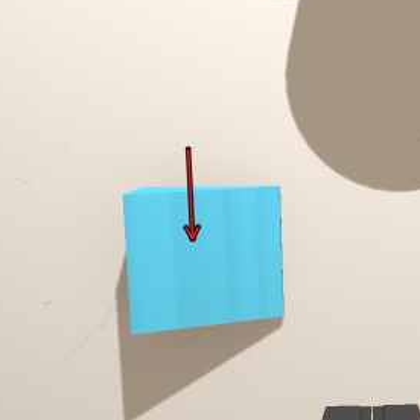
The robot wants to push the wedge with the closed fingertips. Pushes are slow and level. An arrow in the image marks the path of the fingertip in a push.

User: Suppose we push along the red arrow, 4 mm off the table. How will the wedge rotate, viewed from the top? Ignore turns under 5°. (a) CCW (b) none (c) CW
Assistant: b
